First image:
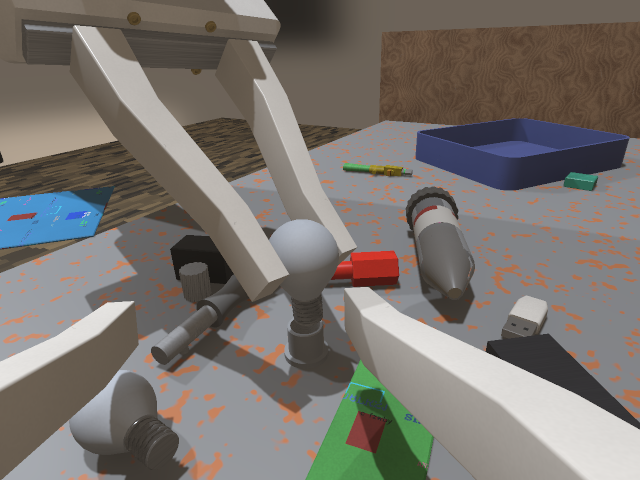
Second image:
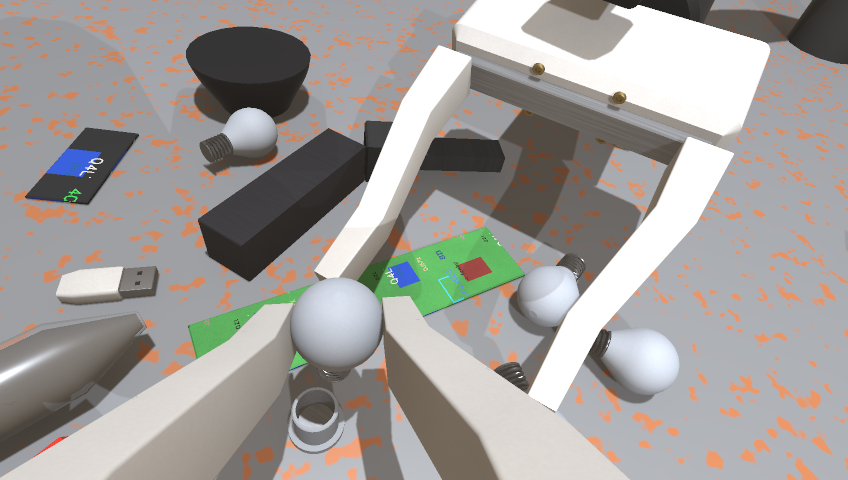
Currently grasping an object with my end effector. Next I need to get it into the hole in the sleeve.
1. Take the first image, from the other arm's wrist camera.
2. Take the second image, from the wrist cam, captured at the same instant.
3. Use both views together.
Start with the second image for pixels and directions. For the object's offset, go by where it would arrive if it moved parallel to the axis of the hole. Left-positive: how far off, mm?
-6.6 mm

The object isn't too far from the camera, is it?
Yes, it is.

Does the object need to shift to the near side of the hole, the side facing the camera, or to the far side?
near

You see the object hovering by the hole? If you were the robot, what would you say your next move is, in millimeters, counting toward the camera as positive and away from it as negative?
+8.7 mm

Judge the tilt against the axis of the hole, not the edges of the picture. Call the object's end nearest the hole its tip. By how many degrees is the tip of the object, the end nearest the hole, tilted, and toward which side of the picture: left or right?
2° to the left
